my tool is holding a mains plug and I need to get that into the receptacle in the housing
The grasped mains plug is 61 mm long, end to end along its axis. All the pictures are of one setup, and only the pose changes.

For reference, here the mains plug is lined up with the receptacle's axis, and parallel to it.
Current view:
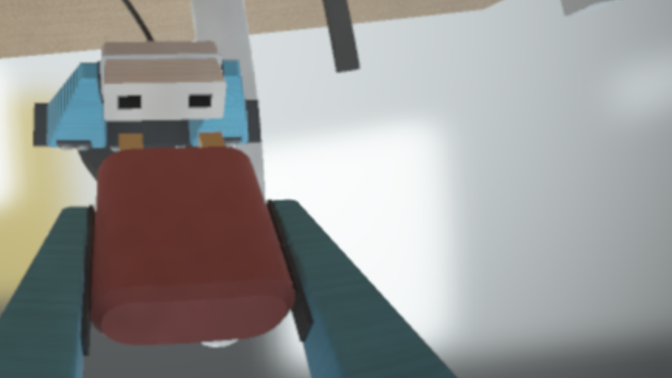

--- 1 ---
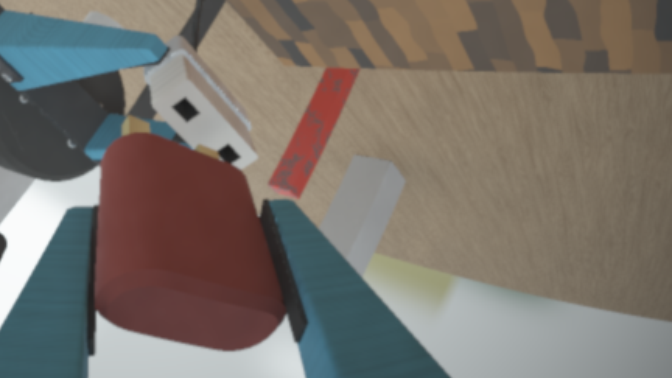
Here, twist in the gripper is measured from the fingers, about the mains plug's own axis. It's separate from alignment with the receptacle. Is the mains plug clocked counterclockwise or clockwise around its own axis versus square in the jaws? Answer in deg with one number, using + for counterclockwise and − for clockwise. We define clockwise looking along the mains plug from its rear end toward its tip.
-27.4
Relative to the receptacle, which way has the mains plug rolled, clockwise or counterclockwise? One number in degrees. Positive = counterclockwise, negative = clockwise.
22.9
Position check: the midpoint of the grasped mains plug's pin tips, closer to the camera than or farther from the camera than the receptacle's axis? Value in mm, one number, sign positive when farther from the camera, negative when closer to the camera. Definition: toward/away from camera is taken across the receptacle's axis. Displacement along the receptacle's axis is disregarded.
-6.9
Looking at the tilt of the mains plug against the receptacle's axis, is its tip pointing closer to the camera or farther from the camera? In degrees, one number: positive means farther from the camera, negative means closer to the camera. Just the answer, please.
0.0

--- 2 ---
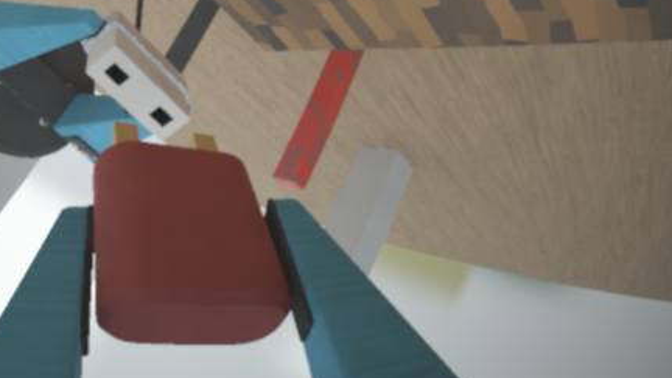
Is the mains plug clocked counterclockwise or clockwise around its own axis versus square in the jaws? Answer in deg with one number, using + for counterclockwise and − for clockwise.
-14.0
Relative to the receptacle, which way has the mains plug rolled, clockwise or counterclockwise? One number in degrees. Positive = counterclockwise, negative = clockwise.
34.3
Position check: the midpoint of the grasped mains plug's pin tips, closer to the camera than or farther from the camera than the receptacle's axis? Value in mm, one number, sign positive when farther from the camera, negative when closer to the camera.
-4.5
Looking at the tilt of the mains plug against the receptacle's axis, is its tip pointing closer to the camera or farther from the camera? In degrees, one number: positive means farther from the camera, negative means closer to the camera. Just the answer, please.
-3.4

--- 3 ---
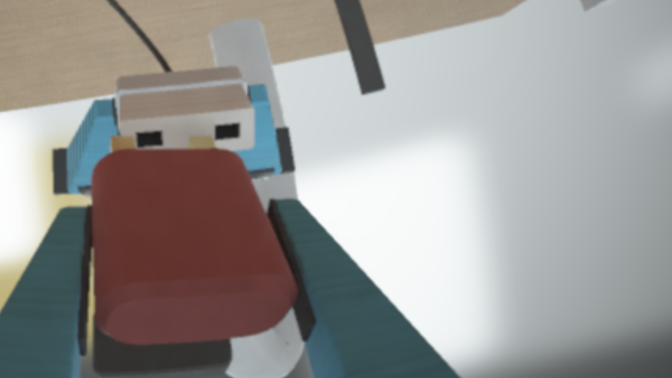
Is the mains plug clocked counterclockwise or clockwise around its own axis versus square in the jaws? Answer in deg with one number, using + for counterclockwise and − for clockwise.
-3.9
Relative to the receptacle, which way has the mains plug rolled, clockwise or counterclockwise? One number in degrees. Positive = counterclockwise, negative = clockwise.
-8.7
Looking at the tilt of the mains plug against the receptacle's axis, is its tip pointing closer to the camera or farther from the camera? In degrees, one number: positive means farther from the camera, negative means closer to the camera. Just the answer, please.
-3.6

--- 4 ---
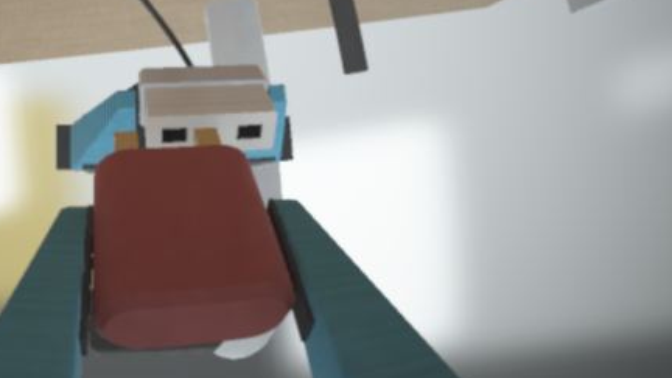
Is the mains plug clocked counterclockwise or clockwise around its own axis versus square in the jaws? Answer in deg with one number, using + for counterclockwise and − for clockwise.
0.0
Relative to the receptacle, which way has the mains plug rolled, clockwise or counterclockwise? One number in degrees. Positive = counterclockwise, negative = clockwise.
-0.9
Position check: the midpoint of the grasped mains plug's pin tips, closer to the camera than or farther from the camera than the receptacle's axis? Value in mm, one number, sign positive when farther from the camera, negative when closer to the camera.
-6.0
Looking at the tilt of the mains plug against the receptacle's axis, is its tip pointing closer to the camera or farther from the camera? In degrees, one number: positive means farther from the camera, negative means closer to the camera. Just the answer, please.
-3.0

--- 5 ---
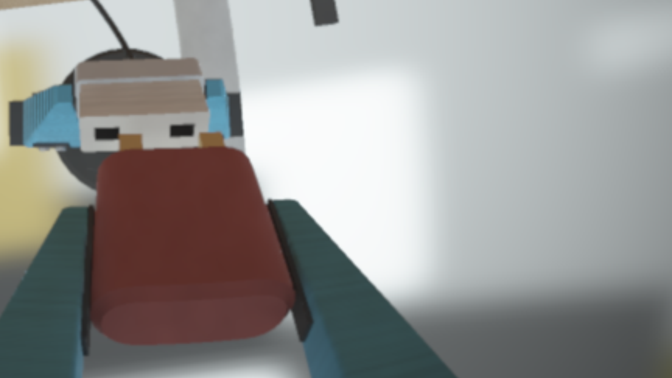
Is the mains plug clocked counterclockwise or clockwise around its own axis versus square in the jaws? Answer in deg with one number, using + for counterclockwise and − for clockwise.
0.0
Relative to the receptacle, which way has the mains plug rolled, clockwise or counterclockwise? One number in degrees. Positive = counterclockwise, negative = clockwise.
0.0
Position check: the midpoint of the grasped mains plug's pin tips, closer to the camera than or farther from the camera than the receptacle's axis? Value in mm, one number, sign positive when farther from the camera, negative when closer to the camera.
-2.8
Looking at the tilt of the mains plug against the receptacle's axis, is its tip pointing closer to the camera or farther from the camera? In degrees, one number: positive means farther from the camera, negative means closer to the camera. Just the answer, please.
6.1

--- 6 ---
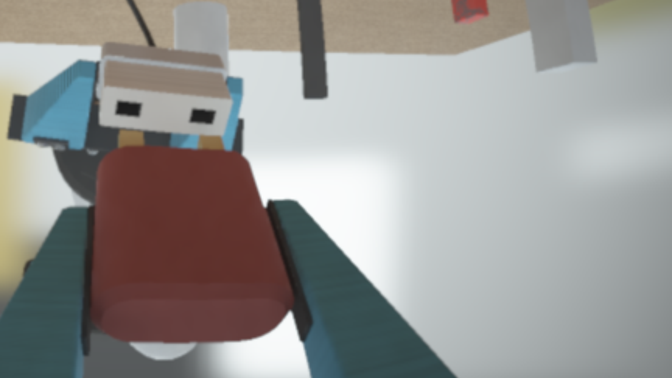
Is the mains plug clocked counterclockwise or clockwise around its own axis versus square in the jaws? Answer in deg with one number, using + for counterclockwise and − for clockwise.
-5.7
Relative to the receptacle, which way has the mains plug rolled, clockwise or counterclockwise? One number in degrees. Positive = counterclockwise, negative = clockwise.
2.5
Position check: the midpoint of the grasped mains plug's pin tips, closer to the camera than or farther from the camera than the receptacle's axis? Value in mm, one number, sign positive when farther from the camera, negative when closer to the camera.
2.2
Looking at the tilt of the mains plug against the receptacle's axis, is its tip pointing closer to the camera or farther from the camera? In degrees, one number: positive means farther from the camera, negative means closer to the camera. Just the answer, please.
0.0

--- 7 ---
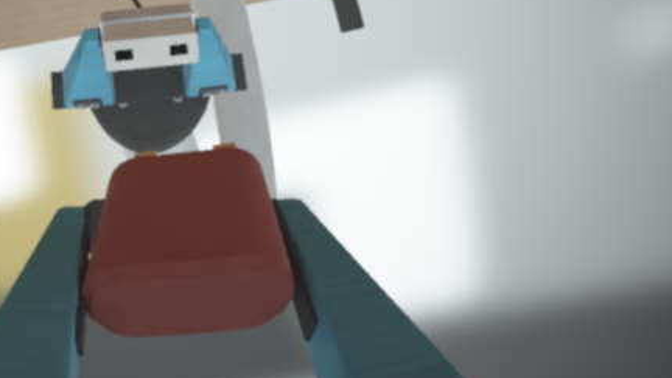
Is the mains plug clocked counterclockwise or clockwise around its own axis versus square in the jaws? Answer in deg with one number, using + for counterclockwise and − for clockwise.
8.2
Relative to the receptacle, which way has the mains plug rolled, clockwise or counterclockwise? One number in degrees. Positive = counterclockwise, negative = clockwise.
3.6
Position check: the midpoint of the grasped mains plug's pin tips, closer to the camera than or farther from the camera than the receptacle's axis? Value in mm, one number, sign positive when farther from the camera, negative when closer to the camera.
-3.8
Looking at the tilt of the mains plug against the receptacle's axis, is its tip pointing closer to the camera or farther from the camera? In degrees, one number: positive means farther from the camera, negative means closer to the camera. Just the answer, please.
12.5
